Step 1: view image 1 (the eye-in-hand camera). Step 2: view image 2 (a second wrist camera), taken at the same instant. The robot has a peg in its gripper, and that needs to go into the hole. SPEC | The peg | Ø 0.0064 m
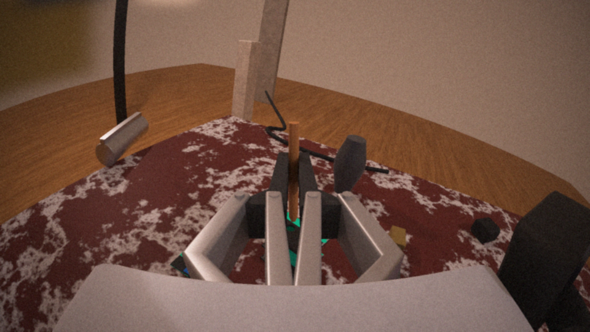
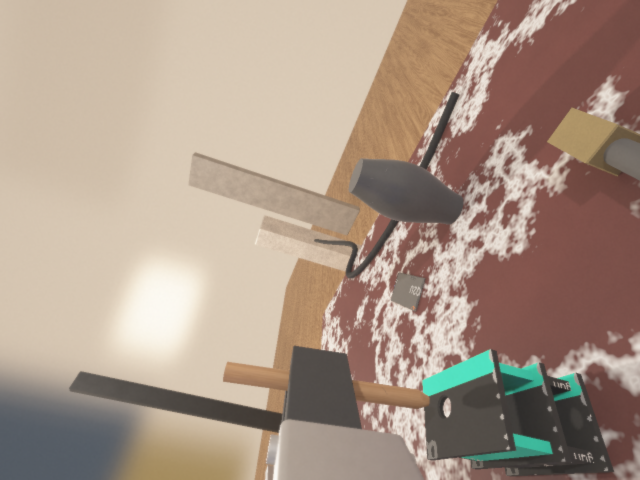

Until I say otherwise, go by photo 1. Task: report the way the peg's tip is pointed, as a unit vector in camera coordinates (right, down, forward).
[-0.02, 0.92, 0.39]

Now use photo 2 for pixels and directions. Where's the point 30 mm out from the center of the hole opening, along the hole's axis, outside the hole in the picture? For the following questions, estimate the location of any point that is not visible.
[365, 388]

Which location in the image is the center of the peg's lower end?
[427, 400]

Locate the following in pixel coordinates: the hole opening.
[444, 406]

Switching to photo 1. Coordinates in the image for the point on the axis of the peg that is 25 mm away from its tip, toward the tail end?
[293, 190]

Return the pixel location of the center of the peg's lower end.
[293, 220]

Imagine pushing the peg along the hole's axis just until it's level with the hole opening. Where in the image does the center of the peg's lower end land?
[291, 227]

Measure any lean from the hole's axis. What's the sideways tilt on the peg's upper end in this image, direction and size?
Left, 9°

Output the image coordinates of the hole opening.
[290, 227]

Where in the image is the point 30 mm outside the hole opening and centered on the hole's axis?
[297, 194]

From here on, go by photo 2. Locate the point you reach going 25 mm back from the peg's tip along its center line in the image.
[357, 390]

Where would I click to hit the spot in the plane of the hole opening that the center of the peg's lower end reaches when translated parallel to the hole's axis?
[445, 404]

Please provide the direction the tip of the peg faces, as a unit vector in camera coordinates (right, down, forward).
[0.98, 0.17, 0.06]

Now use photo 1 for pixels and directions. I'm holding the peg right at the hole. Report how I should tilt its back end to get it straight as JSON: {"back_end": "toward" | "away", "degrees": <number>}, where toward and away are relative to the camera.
{"back_end": "toward", "degrees": 4}

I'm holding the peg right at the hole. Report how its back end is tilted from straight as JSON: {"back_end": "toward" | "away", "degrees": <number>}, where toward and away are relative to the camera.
{"back_end": "away", "degrees": 4}
